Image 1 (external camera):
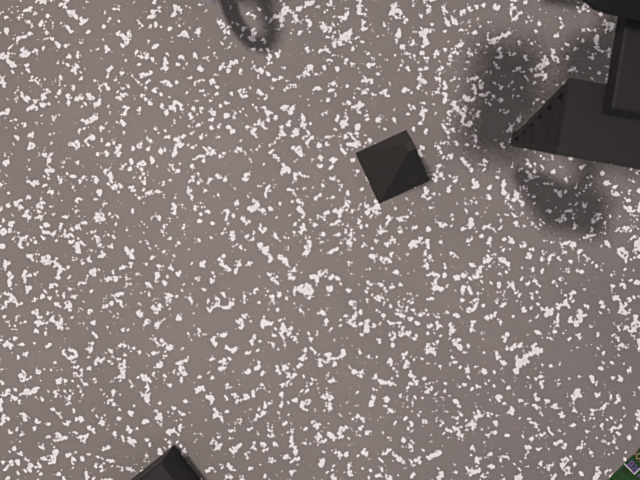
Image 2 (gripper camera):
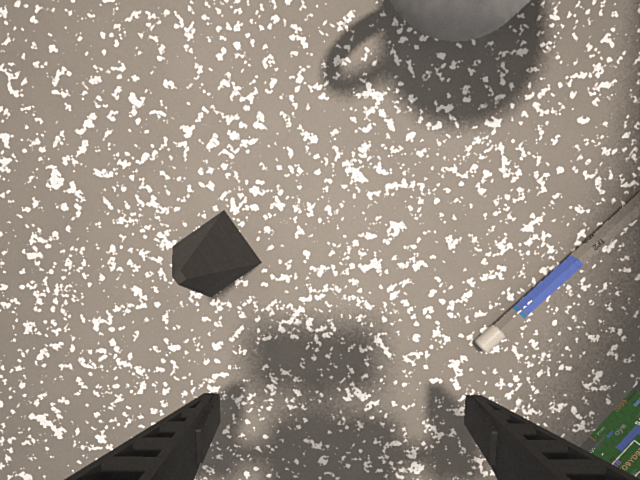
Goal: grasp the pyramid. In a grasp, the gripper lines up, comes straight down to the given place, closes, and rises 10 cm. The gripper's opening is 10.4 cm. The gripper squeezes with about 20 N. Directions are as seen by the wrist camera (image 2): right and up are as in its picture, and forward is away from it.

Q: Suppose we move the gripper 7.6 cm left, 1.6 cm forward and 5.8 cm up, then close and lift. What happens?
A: It's held firmly, and lifts cleanly.

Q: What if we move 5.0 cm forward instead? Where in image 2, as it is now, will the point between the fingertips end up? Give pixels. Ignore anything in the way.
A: (336, 367)

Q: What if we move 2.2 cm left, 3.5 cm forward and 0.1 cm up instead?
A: (296, 374)

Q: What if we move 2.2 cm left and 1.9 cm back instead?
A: (285, 432)
